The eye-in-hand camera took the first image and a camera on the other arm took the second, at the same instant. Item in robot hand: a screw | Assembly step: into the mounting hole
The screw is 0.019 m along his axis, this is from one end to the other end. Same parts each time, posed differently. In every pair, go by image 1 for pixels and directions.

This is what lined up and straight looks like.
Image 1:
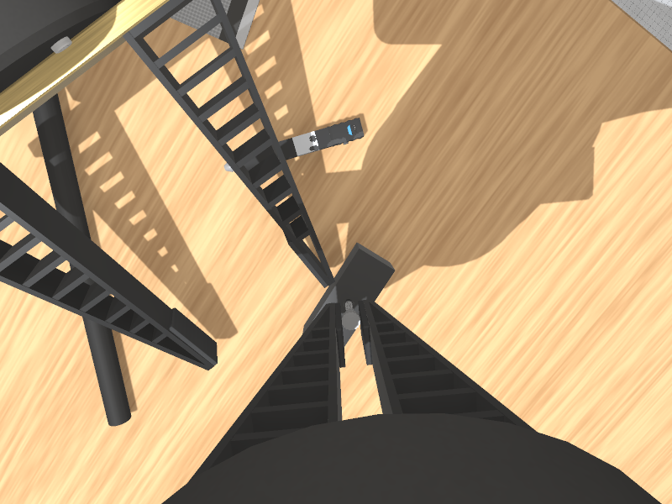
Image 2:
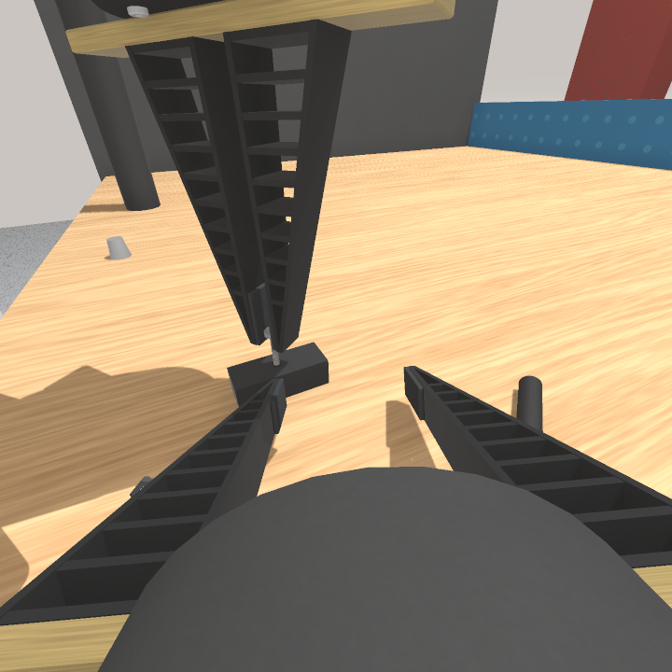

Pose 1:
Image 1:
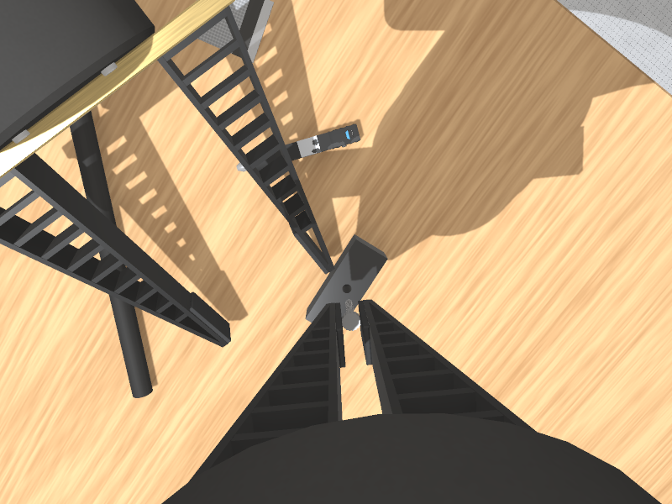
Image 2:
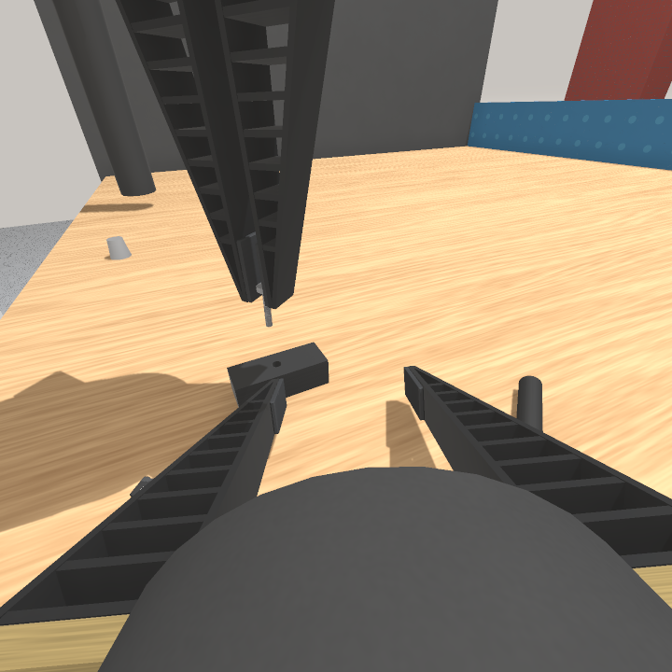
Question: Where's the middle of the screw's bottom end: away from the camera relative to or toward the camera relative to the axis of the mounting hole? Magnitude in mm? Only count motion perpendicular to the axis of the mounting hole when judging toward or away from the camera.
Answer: toward, 1.1 mm
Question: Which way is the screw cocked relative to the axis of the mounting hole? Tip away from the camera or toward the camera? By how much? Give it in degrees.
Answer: toward, 3°
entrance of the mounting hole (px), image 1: (346, 288)
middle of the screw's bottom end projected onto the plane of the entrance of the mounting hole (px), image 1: (346, 286)
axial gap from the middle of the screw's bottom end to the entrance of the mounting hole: 22.7 mm
